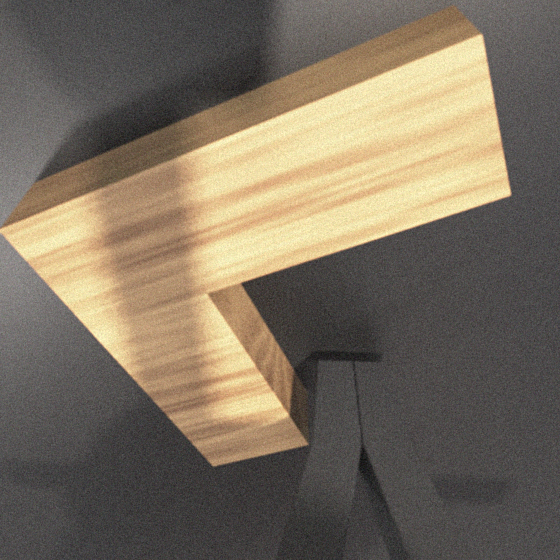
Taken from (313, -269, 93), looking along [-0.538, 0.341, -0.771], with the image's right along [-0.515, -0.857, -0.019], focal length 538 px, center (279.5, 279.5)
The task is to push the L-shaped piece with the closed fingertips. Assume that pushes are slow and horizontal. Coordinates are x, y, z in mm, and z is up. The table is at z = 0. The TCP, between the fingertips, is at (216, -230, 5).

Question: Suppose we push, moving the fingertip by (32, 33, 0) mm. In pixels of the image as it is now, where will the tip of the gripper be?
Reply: (165, 341)

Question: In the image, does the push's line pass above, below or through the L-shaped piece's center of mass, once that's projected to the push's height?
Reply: Below it

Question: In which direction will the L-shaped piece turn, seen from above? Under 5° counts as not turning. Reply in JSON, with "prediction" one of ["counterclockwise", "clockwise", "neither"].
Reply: {"prediction": "clockwise"}
